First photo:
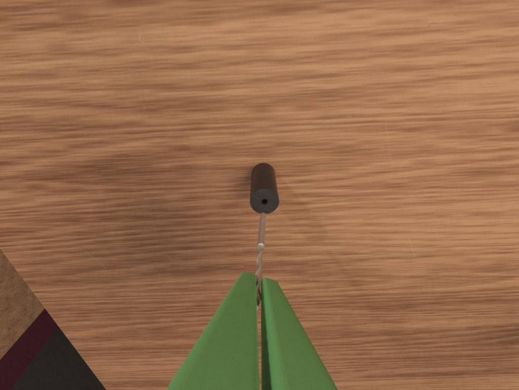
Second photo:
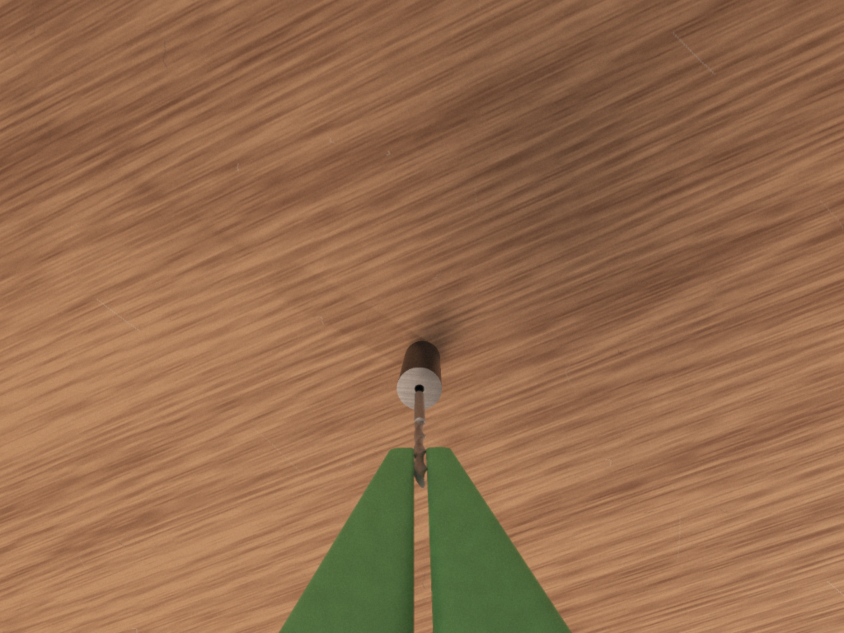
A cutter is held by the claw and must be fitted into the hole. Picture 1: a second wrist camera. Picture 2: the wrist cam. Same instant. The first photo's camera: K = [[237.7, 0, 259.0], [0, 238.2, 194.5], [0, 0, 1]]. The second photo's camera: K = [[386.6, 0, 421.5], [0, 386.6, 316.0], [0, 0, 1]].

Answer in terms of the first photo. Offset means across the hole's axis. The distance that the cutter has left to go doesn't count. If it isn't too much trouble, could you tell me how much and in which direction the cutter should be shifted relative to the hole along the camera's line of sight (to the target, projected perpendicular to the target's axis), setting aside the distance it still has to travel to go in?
2 mm toward the camera

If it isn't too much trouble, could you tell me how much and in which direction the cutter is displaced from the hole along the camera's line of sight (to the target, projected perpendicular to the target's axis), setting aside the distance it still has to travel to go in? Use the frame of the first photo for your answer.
2 mm away from the camera

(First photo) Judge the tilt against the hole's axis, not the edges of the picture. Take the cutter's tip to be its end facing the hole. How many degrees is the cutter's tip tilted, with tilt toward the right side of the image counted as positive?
4°

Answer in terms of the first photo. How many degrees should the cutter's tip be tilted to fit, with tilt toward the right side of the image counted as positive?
-4°

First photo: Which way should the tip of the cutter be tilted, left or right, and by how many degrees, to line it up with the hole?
Left, 4 degrees

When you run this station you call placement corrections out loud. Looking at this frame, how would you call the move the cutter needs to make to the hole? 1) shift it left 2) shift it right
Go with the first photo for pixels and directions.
2

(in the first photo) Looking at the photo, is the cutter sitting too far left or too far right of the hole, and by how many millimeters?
Too far left, 1 mm

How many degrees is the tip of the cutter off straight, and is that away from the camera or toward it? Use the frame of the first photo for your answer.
2°, toward the camera
